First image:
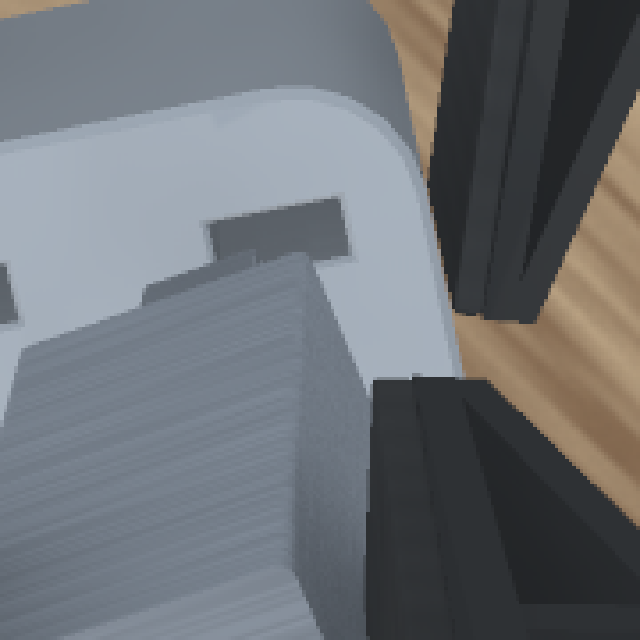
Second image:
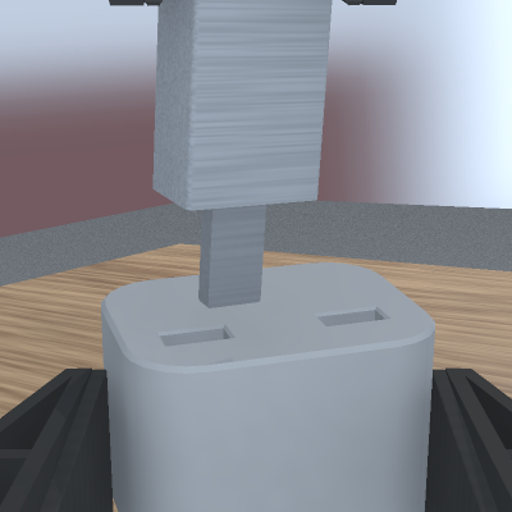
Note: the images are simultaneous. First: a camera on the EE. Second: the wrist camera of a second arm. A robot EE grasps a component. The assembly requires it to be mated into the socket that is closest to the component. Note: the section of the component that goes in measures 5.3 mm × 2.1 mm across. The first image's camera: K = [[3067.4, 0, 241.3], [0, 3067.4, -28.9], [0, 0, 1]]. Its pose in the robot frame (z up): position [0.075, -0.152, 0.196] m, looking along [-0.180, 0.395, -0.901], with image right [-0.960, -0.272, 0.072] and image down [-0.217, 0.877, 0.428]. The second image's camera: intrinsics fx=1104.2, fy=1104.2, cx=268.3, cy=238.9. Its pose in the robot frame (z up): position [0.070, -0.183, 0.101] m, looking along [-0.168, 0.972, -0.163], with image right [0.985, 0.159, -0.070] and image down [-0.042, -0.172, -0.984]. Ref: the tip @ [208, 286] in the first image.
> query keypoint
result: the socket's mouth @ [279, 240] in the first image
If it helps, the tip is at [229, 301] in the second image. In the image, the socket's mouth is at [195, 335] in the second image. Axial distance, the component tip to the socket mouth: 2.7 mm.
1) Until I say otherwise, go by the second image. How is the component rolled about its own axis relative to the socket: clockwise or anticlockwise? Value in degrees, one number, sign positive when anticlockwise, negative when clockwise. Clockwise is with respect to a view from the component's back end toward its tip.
10
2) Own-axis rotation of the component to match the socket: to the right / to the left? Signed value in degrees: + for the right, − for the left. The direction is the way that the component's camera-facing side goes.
-10
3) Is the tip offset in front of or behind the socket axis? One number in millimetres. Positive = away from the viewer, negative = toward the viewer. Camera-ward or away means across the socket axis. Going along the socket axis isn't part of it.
1.3
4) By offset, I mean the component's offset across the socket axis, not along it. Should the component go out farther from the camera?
No
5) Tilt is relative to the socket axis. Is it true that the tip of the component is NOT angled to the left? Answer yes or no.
no
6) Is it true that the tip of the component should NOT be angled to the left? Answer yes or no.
yes
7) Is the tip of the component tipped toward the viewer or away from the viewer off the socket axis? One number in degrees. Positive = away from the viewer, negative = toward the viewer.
-1
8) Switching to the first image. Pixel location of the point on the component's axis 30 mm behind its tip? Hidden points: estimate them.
[164, 622]
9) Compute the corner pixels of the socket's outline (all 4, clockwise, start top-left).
[207, 224], [339, 198], [351, 256], [220, 282]
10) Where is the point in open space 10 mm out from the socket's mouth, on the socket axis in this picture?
[285, 327]
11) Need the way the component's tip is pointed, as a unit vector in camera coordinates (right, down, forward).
[0.04, -0.29, 0.96]
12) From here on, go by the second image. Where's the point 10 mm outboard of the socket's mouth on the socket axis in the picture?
[193, 230]
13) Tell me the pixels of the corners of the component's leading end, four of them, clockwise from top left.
[198, 301], [249, 294], [260, 302], [208, 308]
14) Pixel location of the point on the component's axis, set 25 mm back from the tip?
[243, 25]
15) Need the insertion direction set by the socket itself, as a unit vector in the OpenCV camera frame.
[-0.01, 0.95, 0.31]
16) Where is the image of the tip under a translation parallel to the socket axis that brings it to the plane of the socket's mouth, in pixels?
[229, 329]
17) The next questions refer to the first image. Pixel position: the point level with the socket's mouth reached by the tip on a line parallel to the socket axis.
[208, 263]
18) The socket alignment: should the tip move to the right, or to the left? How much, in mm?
right, 3.2 mm
